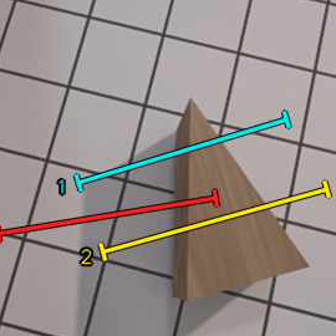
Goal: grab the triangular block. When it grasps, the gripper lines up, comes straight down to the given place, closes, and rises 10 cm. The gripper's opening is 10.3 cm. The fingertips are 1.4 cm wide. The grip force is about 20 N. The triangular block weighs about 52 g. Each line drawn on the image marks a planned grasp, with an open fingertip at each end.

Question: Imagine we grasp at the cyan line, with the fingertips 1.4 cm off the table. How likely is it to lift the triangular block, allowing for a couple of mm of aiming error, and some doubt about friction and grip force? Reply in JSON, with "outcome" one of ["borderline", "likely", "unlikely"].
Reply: {"outcome": "likely"}
